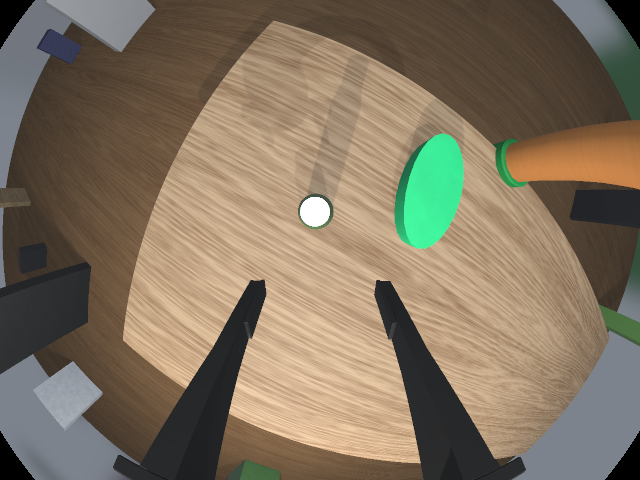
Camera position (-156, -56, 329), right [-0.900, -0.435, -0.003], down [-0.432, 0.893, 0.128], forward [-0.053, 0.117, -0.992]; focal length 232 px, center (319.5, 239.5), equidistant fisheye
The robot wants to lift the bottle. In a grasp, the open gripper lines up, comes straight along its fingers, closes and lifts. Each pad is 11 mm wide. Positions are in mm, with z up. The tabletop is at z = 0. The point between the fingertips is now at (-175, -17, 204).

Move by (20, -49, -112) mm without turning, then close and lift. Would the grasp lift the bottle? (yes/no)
yes

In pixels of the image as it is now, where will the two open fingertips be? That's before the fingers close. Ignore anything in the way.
(293, 201) and (354, 201)

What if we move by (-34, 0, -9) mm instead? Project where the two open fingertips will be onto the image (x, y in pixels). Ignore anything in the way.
(319, 305) and (414, 302)

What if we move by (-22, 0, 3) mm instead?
(299, 304) and (406, 302)

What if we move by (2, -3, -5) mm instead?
(267, 278) and (373, 279)

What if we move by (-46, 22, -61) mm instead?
(320, 307) and (391, 305)

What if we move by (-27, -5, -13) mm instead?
(312, 291) and (408, 289)

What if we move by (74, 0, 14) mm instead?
(152, 234) and (249, 234)

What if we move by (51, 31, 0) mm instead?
(181, 289) and (273, 296)
